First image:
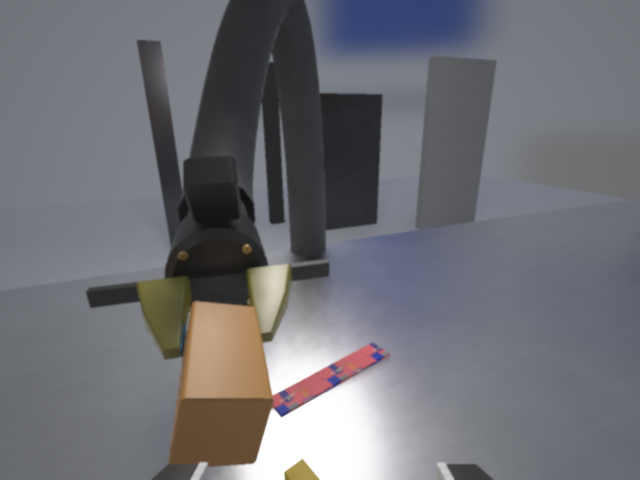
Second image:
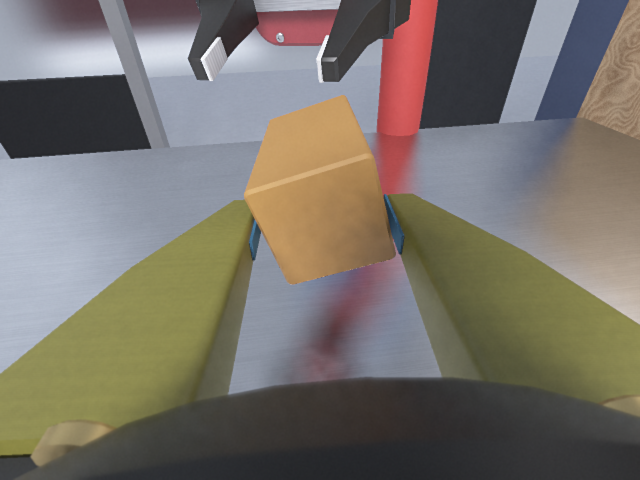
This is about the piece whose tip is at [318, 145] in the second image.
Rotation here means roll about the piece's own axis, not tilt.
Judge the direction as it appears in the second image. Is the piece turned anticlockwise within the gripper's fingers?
Yes
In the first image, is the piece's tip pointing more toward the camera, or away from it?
Toward
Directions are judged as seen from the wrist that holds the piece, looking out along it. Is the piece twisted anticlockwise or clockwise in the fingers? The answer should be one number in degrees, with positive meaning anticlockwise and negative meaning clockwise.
16.0
